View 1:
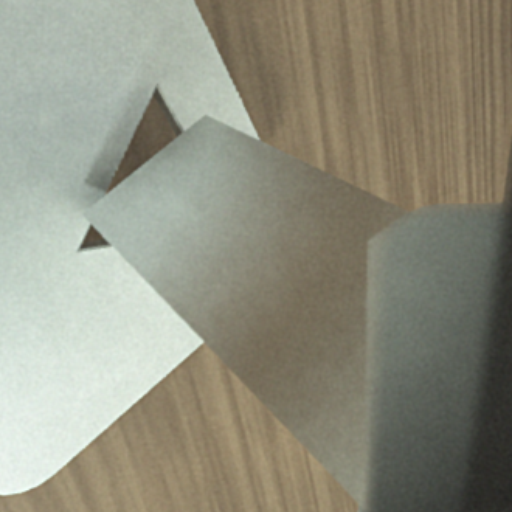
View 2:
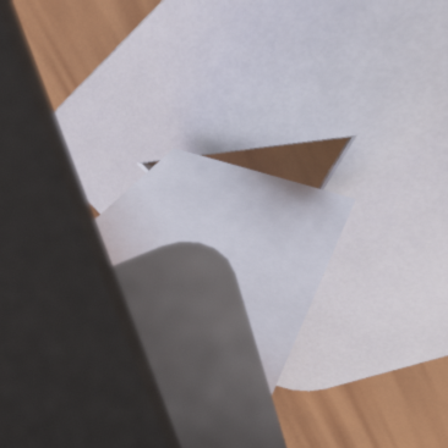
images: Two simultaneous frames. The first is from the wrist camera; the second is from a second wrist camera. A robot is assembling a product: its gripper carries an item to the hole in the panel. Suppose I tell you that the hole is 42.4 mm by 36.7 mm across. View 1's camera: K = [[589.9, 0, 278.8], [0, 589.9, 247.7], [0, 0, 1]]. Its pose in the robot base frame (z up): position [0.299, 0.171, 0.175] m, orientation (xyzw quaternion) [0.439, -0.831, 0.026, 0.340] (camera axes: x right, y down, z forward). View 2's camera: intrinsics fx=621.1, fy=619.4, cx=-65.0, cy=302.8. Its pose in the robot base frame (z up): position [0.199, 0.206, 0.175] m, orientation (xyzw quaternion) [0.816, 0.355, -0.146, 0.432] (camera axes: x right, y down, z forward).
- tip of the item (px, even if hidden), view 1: (166, 193)
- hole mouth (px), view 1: (161, 189)
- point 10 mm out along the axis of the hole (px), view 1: (179, 196)
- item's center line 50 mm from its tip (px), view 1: (289, 285)
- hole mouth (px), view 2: (243, 201)
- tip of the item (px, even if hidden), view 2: (243, 213)
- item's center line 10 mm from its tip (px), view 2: (230, 232)
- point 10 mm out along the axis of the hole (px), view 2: (232, 225)
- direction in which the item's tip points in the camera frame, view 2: [0.60, -0.48, 0.65]
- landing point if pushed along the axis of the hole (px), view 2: (249, 201)
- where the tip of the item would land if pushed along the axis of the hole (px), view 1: (157, 189)
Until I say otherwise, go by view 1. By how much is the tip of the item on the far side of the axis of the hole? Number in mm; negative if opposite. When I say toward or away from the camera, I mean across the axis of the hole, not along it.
-1
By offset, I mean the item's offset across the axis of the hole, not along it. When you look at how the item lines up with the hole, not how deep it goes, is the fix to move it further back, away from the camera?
Yes
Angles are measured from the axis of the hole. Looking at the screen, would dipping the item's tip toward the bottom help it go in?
Yes
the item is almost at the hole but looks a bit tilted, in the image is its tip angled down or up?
its tip is angled up.
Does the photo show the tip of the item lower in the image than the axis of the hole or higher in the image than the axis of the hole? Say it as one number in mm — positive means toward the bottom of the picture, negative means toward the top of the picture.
1
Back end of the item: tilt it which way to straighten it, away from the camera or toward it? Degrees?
Toward the camera, 4°
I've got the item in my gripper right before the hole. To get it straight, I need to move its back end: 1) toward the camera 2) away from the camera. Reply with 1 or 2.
1
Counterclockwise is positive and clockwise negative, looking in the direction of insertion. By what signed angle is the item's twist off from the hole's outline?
-24°
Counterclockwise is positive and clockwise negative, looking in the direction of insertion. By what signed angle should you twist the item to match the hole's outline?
+24°
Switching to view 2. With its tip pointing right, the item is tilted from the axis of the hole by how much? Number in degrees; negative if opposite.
4
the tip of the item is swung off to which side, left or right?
right
